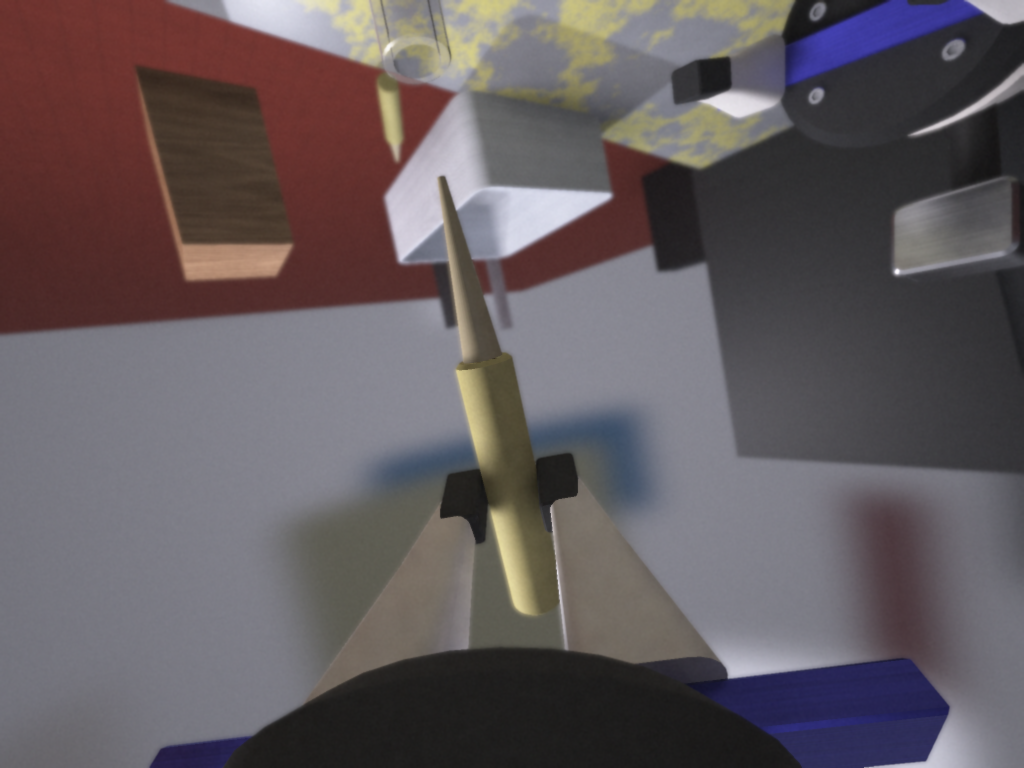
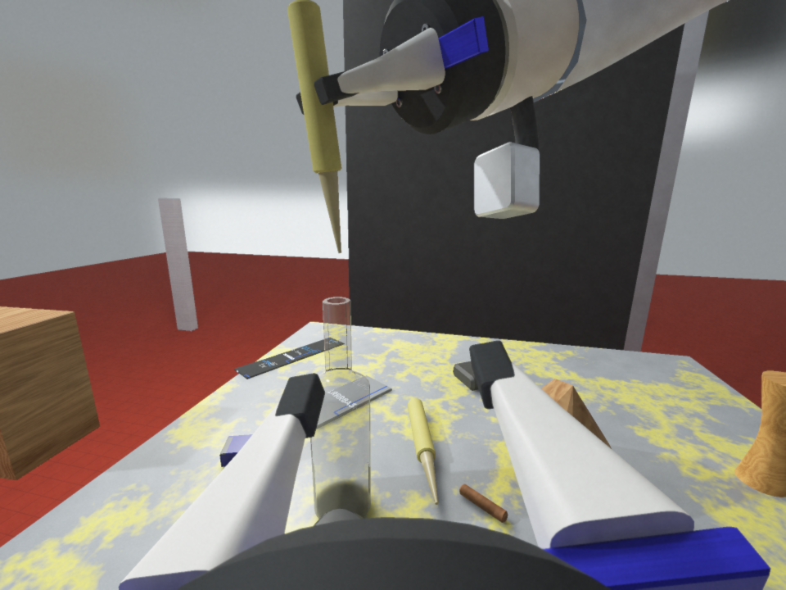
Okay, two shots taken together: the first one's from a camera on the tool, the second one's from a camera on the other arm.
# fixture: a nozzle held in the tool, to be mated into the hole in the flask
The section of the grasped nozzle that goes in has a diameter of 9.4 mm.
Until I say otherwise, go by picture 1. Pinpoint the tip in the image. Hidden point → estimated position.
(441, 177)

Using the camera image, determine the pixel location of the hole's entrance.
(417, 62)

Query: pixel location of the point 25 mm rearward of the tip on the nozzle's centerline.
(468, 294)

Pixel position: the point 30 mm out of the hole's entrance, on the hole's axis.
(447, 204)

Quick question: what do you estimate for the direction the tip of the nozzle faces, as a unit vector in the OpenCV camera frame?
[-0.21, -0.95, -0.21]

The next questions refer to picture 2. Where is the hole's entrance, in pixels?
(336, 300)

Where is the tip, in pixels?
(339, 253)

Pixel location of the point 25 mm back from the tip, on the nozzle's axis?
(332, 203)

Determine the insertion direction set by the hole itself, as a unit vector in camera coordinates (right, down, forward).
[-0.01, 0.97, 0.25]

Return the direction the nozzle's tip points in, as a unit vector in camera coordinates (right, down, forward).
[0.10, 0.94, 0.32]

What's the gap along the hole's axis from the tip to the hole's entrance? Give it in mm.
25.2 mm

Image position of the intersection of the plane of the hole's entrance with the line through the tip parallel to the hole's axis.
(341, 299)

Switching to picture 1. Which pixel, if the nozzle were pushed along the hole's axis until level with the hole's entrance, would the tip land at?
(415, 53)

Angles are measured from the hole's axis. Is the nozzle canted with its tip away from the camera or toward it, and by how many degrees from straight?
Tip toward the camera, 7°

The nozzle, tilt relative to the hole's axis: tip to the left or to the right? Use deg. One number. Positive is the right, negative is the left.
-1

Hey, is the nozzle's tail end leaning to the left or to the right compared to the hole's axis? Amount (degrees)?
1° right

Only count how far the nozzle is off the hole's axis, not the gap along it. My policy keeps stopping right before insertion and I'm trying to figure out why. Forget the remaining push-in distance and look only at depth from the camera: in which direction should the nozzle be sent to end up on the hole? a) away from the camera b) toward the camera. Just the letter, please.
a

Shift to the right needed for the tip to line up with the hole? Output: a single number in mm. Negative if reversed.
0.2
